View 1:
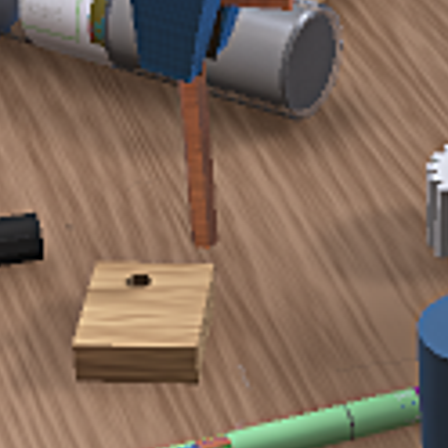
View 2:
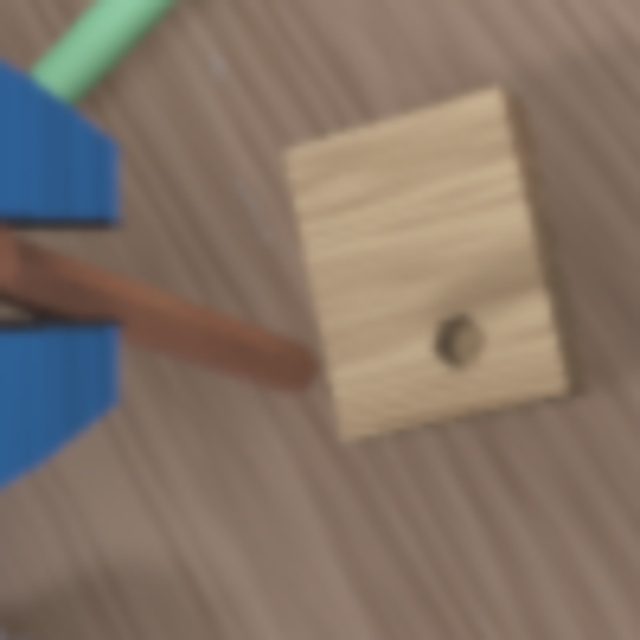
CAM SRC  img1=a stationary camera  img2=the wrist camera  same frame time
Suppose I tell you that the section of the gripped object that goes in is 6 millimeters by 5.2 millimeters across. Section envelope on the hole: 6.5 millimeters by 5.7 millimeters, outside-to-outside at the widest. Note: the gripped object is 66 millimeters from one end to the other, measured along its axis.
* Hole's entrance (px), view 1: [138, 281]
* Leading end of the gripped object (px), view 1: [205, 241]
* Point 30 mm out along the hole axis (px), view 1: [129, 159]
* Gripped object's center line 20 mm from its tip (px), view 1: [199, 165]
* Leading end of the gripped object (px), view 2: [297, 369]
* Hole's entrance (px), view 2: [458, 342]
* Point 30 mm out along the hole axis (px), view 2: [356, 330]
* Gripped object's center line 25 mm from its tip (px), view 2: [189, 333]
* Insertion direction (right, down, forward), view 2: [0.53, 0.06, 0.84]
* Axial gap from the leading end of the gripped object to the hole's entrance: 10.2 mm
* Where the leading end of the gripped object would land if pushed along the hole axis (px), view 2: [333, 371]
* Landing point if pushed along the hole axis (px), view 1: [207, 282]
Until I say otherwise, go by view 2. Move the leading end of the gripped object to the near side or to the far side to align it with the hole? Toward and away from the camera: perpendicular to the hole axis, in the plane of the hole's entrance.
Near side
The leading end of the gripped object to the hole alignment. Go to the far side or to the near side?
Near side
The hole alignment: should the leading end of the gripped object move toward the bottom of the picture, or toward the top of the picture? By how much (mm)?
Up, 4.6 mm
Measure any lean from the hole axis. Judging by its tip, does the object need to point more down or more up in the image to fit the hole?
up
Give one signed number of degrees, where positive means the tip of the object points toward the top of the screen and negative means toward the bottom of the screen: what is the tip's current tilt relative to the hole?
-7
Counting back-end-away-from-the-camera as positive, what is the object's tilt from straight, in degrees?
2 degrees
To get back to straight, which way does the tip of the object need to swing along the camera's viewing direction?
Away from the camera
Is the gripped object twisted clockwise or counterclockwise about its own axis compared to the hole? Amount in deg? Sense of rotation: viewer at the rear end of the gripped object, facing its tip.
Unclear from this view: probably between 16° clockwise and 13° counterclockwise. I'd look again from closer, or from another side.
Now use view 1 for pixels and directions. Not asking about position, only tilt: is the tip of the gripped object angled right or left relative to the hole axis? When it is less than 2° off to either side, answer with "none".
none
